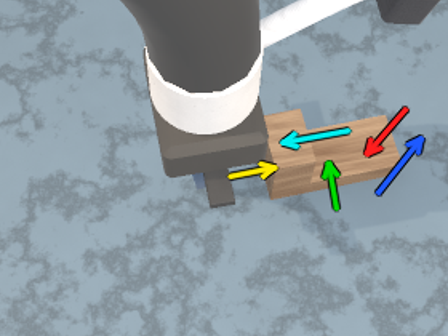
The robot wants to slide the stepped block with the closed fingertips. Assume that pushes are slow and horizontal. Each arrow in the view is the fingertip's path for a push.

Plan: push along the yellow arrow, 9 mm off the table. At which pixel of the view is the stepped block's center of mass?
[312, 154]

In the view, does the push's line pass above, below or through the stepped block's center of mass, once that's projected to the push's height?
Through it

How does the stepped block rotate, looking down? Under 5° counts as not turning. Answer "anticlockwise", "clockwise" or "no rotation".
no rotation
